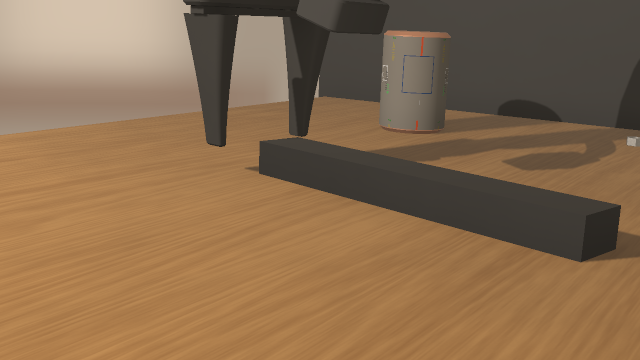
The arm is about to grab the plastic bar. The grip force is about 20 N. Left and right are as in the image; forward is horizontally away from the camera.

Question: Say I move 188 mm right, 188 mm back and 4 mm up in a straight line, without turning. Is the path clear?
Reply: Yes.
